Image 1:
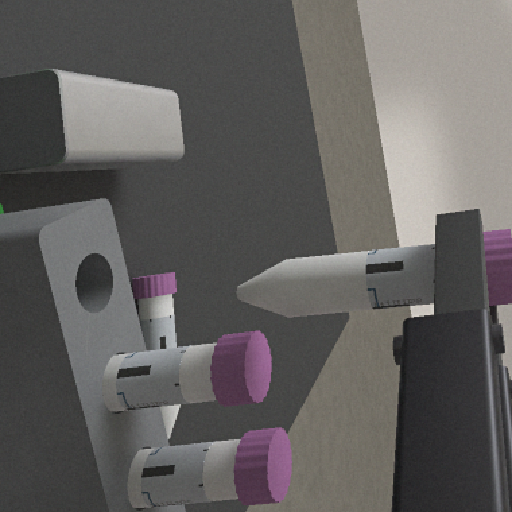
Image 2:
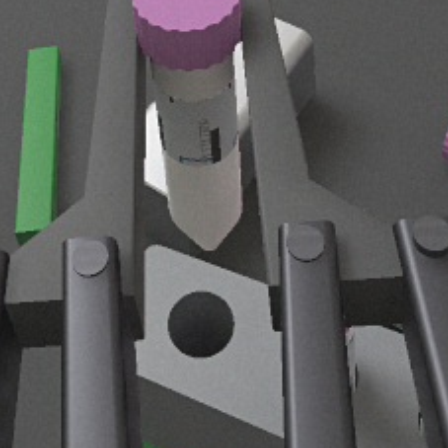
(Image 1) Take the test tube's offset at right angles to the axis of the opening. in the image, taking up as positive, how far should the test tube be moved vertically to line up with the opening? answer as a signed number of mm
+7 mm
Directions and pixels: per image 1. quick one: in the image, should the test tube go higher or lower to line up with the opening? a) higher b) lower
a
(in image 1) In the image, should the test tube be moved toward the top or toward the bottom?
Top
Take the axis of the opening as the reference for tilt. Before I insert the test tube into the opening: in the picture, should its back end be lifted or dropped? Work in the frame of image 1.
Lifted
